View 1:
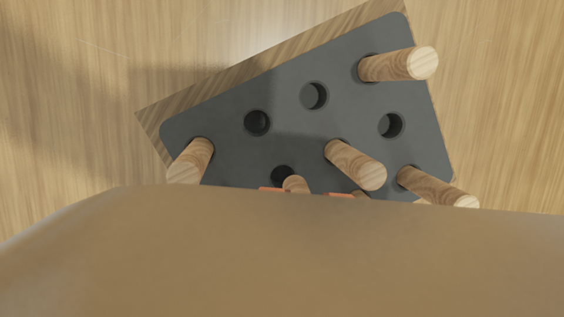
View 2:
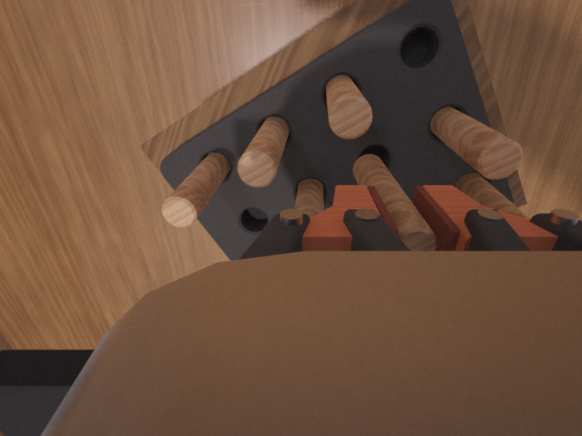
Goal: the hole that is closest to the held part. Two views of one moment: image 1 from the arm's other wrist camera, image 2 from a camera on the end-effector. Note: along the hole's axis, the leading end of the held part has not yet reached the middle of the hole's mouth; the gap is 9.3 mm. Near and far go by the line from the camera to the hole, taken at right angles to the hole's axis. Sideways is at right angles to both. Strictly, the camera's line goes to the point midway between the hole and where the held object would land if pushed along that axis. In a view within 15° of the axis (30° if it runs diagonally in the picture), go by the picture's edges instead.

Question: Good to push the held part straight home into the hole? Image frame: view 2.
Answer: No. Tilt the held part's tail end 4° left and 2° to the near side, pivoting on its tip. Move the held part 3.2 mm right and 2.3 mm to the far side. Then guide it straight in.
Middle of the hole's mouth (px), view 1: (283, 177)
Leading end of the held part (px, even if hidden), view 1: (294, 186)
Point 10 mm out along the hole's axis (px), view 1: (286, 184)
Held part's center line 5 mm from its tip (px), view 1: (295, 189)
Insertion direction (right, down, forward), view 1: [-0.12, -0.24, 0.96]
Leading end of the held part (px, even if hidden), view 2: (367, 167)
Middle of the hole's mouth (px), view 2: (374, 161)
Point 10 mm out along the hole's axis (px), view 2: (378, 170)
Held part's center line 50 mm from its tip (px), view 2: (412, 245)
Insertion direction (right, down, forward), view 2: [0.08, -0.48, 0.87]
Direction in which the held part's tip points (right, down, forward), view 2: [0.00, -0.49, 0.87]
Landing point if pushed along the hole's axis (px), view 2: (364, 159)
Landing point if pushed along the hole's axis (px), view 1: (291, 179)
